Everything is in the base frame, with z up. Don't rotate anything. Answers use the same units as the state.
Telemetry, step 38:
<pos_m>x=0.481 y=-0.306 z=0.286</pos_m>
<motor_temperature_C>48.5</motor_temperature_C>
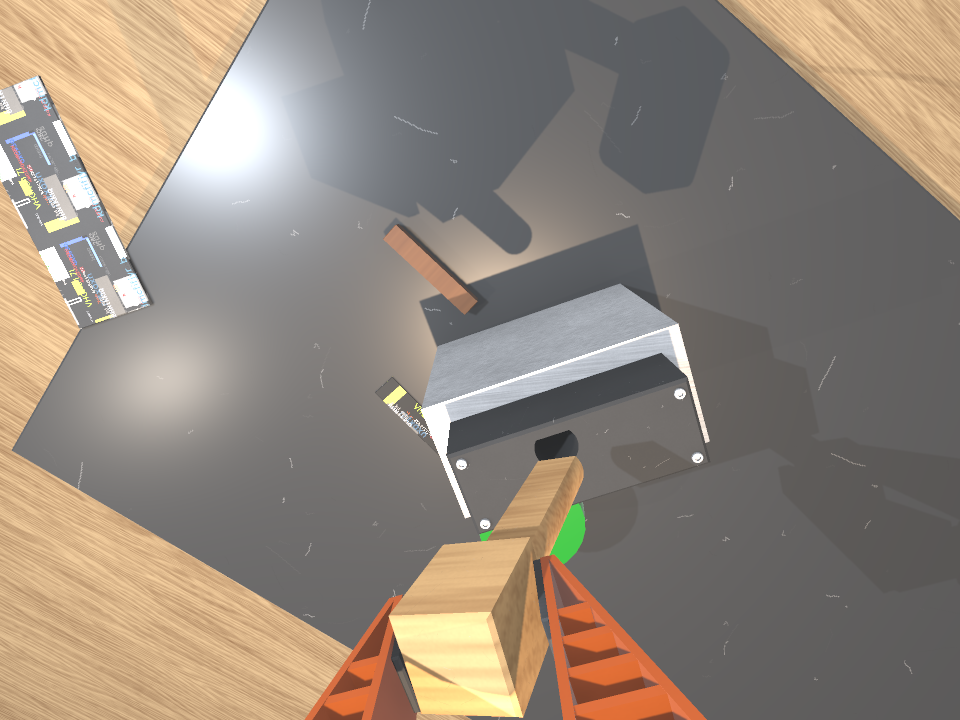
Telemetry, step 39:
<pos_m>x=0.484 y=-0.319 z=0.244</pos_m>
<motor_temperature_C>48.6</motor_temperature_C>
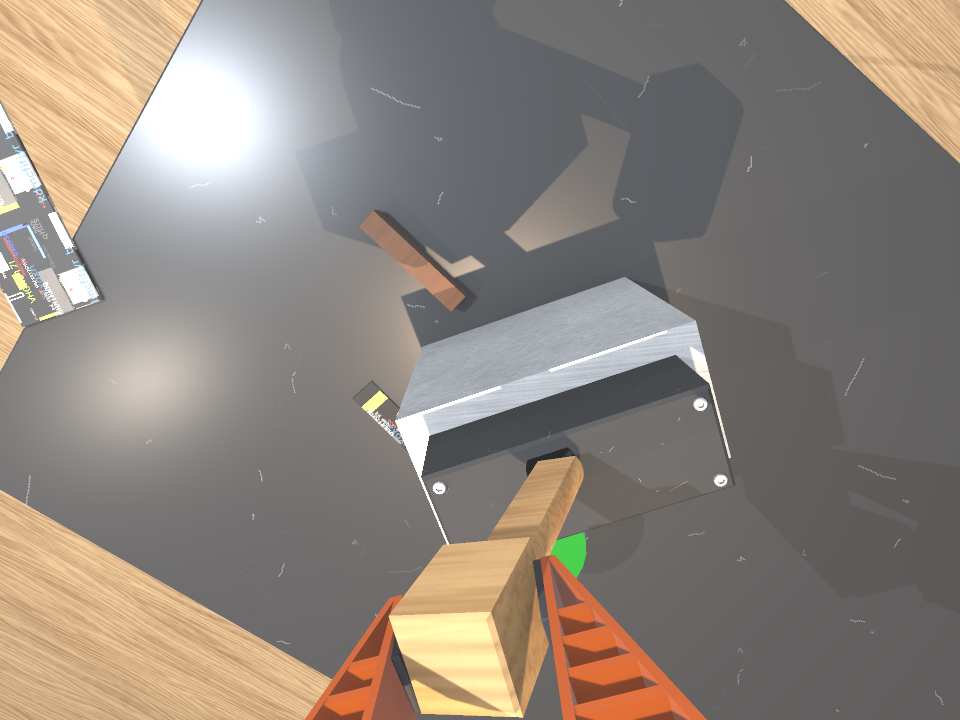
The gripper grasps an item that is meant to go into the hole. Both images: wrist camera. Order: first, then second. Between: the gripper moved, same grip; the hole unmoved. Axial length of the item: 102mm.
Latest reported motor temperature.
48.6 C

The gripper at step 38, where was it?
x=0.481 y=-0.306 z=0.286

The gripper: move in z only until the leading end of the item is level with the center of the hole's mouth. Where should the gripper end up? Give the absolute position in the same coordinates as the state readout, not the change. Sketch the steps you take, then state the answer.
Now at x=0.484 y=-0.319 z=0.244
Move by x=0.000 y=0.000 z=-0.005
x: 0.484 + 0.000 = 0.484
y: -0.319 + 0.000 = -0.319
z: 0.244 - 0.005 = 0.239
Final answer: x=0.484 y=-0.319 z=0.239
